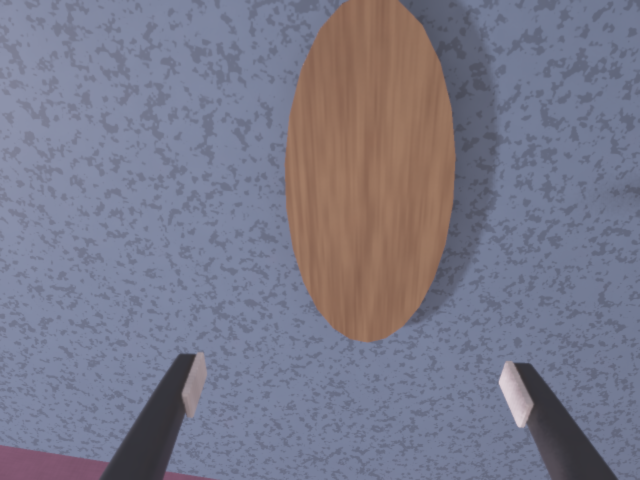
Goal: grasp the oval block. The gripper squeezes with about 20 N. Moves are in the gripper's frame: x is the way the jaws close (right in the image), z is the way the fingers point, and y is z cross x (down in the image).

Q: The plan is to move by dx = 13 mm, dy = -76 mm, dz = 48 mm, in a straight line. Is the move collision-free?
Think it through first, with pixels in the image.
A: Path of the gripper's tip: (353, 366) to (401, 81)
Height above the table: 95 mm to 47 mm
Nothing is in the way.
Answer: Yes

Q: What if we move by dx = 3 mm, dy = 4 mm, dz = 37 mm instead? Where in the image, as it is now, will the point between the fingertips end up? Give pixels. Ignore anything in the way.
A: (354, 303)

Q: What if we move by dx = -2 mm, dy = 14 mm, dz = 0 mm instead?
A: (345, 396)

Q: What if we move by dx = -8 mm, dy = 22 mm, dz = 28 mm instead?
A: (325, 350)

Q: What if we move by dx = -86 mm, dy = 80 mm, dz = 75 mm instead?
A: (186, 362)
